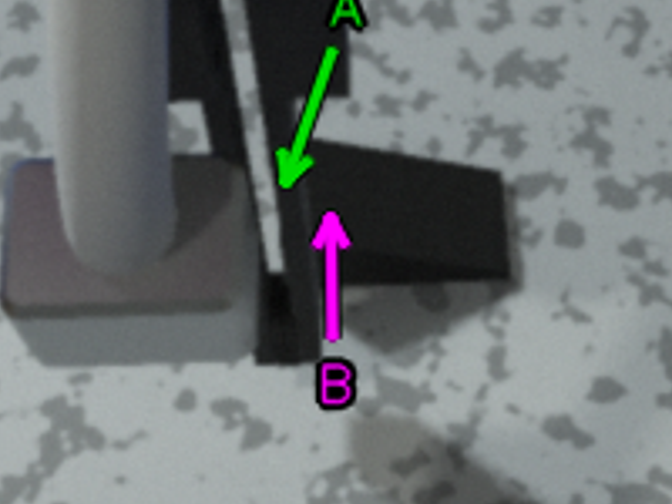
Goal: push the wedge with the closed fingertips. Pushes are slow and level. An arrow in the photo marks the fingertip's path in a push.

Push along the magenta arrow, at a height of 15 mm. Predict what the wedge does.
It slides, and turns clockwise by about 15° (seen from above).

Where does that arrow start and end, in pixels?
From [332, 336] to [330, 217]
